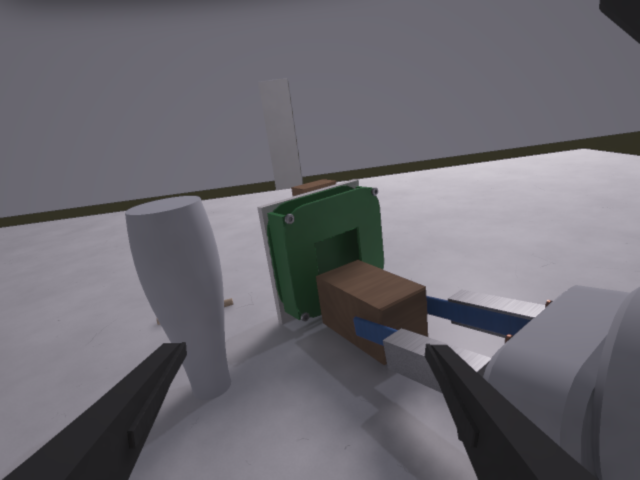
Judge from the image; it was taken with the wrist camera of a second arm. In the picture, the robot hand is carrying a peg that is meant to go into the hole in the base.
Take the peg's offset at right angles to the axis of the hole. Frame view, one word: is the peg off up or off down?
down

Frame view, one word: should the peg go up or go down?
up

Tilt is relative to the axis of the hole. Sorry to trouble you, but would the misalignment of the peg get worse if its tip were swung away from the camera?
Yes

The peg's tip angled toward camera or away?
away

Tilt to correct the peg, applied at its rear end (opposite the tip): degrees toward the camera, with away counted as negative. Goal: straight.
-4°

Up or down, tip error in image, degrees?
Up 3°
